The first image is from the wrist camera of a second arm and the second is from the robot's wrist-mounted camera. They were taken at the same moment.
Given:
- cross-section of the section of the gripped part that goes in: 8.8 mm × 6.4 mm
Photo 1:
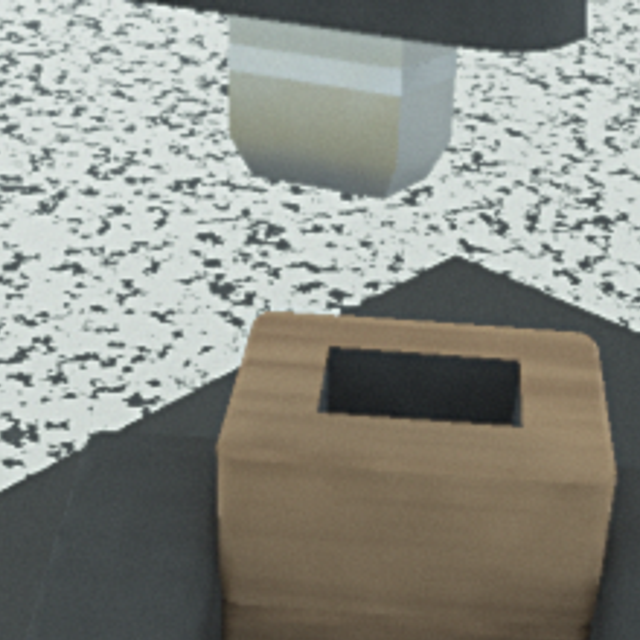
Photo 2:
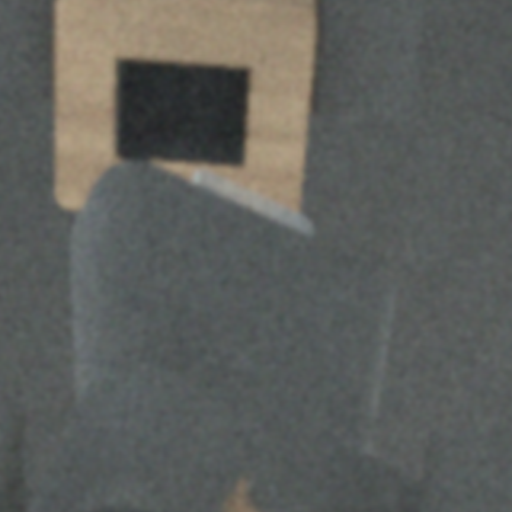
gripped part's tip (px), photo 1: [340, 177]
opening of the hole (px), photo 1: [422, 385]
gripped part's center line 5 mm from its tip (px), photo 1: [344, 69]
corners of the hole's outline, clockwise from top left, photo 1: [328, 346], [519, 359], [523, 427], [316, 412]
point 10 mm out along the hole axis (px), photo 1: [435, 187]
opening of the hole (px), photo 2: [181, 113]
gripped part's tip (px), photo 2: [236, 220]
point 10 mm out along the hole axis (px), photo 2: [173, 162]
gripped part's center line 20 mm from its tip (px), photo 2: [227, 373]
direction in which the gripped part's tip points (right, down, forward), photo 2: [0.04, -0.68, 0.73]
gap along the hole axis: 9 mm
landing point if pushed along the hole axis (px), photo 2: [240, 176]
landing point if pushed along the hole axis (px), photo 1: [336, 341]
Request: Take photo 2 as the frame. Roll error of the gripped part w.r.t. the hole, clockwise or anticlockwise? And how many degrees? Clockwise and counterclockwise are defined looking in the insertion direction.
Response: 23 deg clockwise
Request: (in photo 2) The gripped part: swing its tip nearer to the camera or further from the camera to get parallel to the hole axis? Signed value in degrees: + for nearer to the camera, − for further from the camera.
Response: -5
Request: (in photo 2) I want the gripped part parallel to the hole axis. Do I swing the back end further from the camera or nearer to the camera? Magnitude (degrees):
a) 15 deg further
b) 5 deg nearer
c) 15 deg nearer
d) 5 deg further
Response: b
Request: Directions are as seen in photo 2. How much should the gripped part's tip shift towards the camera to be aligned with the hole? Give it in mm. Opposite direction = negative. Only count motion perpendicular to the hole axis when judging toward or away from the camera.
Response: 4
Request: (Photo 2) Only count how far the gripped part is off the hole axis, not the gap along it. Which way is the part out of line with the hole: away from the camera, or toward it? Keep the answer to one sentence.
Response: It is out of line away from the camera.
